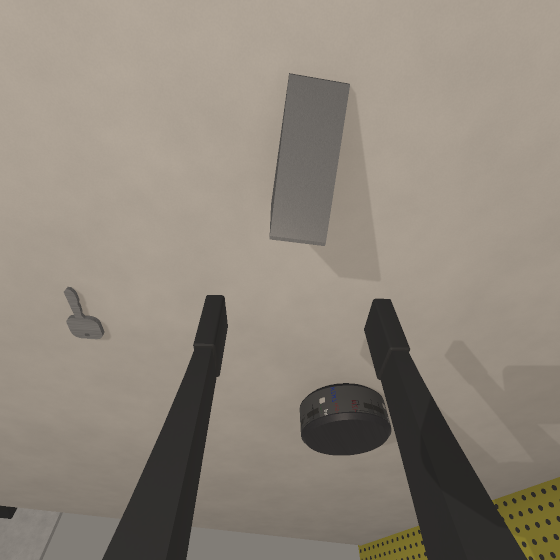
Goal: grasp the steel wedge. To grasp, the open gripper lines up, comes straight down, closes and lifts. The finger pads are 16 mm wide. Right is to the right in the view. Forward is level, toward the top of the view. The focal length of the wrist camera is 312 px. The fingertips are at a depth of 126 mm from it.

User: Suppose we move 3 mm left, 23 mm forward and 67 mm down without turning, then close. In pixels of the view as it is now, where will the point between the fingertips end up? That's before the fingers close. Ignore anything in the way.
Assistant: (288, 189)

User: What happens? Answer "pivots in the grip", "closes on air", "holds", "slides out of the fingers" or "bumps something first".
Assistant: holds

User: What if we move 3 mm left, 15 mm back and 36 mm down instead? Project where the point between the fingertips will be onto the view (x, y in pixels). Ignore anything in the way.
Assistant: (287, 284)

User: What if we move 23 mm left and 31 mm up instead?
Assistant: (232, 381)

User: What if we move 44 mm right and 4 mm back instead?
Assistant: (405, 319)

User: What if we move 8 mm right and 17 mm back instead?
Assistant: (314, 340)

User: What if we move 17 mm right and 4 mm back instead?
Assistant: (338, 320)

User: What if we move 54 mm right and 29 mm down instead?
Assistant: (409, 269)

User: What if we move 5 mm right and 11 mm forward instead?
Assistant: (312, 293)

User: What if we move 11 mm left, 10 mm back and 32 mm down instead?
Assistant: (272, 281)
